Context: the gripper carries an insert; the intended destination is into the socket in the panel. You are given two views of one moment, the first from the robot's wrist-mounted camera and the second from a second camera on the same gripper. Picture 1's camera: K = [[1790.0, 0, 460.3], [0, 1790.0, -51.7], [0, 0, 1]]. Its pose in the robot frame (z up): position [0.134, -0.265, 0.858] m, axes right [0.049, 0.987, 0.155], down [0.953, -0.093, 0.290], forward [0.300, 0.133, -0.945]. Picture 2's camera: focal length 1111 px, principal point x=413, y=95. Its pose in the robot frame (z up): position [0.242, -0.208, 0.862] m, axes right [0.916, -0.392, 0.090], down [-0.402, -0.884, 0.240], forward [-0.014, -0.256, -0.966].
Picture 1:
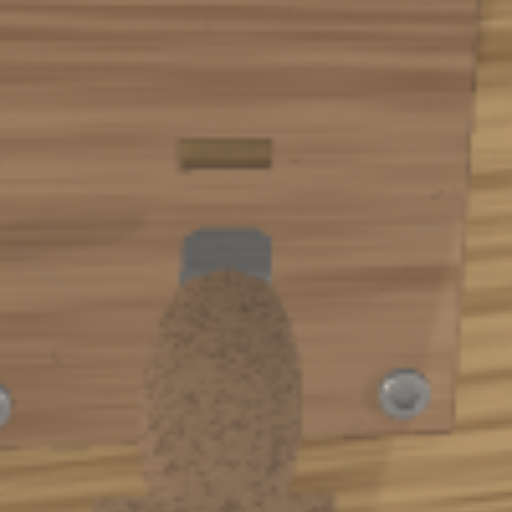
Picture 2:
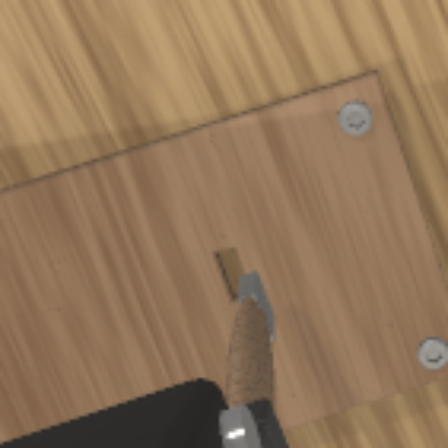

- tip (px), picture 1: x=228, y=236
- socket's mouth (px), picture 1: x=226, y=157
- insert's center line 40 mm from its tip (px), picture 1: x=217, y=485
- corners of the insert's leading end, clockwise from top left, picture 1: x=200, y=228, x=256, y=228, x=255, y=244, x=200, y=244
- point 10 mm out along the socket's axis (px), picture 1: x=230, y=201
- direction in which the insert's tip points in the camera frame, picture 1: [-0.10, -0.29, 0.95]
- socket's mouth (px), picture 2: x=233, y=275
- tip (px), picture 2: x=258, y=287
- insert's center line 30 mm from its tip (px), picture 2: x=251, y=397
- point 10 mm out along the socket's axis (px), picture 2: x=228, y=302
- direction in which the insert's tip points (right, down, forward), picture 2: [-0.10, -0.29, 0.95]
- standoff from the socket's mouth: 8.1 mm
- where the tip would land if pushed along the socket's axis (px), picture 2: x=260, y=266
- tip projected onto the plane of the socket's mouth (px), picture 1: x=225, y=199
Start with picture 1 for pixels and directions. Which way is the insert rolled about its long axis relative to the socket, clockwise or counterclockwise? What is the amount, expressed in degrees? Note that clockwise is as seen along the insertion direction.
counterclockwise, 1°
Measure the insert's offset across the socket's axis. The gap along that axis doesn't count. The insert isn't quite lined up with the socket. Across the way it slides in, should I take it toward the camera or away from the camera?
toward
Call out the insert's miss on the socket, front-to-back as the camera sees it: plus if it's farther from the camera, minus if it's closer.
+4.4 mm
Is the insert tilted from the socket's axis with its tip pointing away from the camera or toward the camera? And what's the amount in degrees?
0°
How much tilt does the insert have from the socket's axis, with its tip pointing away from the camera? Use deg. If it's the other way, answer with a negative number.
0
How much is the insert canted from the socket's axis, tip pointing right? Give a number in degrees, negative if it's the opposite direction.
3
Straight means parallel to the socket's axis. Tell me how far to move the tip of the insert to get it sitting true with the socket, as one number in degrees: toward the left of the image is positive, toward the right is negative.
3°
